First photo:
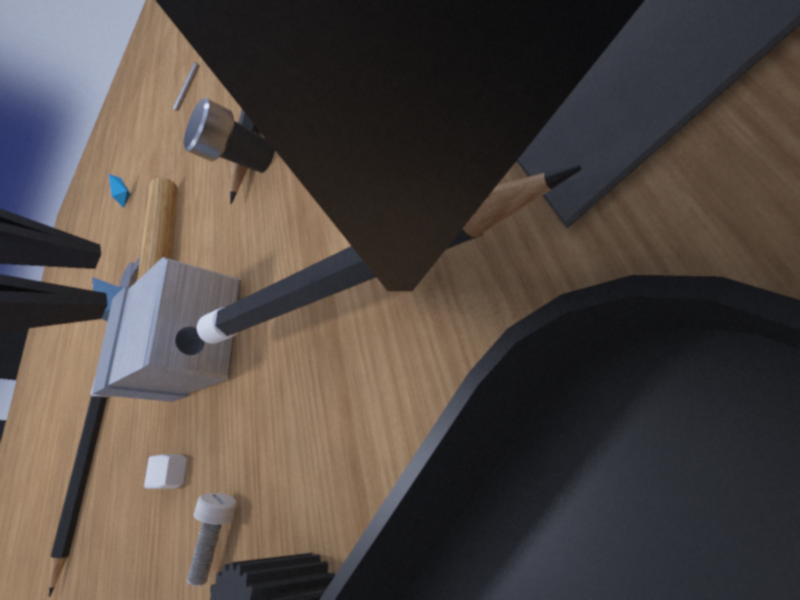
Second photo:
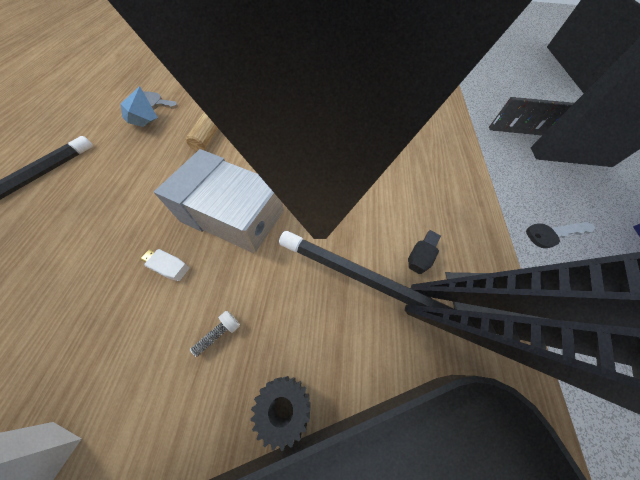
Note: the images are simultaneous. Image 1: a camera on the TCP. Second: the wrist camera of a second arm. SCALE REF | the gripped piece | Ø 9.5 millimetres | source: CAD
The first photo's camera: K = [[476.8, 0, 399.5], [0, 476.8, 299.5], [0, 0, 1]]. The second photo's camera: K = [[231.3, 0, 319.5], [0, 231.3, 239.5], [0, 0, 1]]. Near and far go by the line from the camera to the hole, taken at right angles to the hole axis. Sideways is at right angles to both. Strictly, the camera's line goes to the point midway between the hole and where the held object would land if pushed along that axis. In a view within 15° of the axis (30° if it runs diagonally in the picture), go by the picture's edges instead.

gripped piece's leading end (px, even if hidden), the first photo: [210, 329]
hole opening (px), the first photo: [190, 340]
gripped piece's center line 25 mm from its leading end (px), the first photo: [250, 312]
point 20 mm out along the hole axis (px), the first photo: [214, 328]
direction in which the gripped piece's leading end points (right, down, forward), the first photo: [-0.72, 0.24, 0.65]
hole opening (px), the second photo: [259, 228]
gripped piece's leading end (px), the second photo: [282, 237]
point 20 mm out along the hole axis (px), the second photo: [288, 240]
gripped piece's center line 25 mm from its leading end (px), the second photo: [319, 254]
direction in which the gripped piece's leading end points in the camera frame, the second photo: [-0.90, -0.41, 0.14]
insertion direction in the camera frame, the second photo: [-0.91, -0.38, 0.18]
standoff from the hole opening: 15.1 mm
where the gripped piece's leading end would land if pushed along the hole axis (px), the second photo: [260, 227]
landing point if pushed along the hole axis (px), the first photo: [192, 338]

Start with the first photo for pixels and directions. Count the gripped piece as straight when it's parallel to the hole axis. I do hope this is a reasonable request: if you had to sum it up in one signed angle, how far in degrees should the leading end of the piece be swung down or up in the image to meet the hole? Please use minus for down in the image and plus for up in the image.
-2°

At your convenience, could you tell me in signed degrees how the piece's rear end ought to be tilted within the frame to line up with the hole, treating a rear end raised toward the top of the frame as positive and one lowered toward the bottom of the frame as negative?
+2°

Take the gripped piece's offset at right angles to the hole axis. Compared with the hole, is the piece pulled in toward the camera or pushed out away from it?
Pushed out

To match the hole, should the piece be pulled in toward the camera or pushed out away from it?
Pulled in

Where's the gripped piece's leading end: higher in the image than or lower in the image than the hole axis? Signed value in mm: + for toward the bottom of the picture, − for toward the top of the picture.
-0.3

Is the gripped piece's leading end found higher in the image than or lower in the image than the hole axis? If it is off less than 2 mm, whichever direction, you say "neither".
neither

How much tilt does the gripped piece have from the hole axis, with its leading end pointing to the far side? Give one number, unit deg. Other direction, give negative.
-2
